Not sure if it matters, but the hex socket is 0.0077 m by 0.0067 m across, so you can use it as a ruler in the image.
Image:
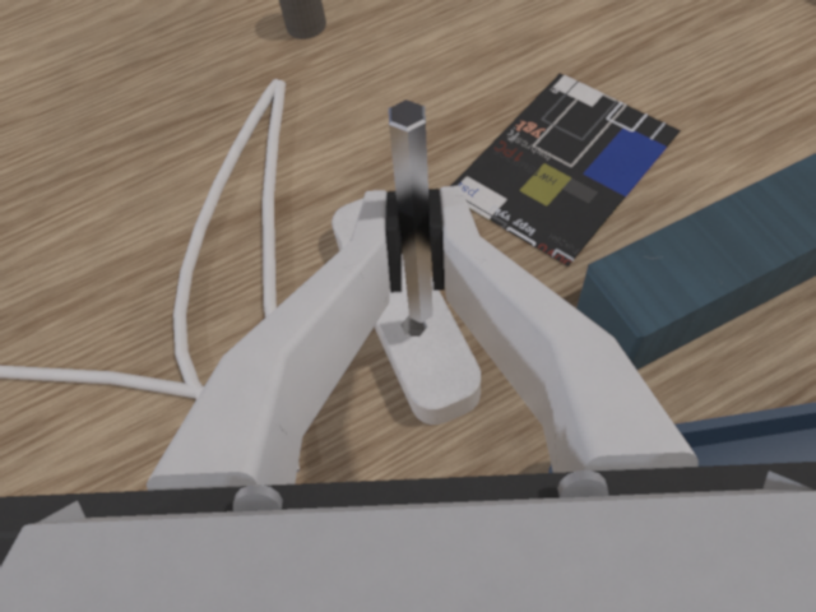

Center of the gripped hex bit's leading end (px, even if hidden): (420, 311)
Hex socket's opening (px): (414, 325)
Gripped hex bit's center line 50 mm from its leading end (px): (412, 199)
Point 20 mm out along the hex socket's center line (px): (408, 288)
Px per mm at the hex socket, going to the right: 3.6
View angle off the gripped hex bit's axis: 26°
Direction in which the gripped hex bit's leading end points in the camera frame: [0.05, 0.45, 0.89]
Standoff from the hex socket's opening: 10.3 mm
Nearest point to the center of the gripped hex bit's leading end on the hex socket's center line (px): (411, 307)
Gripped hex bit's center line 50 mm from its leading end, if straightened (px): (405, 189)
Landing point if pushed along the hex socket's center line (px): (423, 329)

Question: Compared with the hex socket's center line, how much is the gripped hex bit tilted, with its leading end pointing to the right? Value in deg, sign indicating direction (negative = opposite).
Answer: -1

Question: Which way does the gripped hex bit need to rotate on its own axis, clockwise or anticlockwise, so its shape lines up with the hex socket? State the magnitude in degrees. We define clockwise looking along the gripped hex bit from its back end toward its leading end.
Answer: Anticlockwise, 21°

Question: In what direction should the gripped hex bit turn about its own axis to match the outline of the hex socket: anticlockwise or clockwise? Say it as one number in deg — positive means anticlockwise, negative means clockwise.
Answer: +21

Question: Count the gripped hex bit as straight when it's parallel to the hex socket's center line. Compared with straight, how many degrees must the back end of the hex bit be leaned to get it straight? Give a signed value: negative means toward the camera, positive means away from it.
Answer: +3°

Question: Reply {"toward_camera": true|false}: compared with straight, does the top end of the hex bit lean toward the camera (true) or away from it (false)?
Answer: {"toward_camera": true}

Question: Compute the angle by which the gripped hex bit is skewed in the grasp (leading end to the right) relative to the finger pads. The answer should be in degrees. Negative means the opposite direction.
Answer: 0

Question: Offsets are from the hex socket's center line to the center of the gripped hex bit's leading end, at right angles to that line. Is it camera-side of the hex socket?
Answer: Yes.

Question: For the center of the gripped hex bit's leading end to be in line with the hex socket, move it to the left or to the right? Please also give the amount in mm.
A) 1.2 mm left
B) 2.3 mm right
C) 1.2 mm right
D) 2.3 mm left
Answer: D

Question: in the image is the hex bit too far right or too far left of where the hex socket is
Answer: too far right
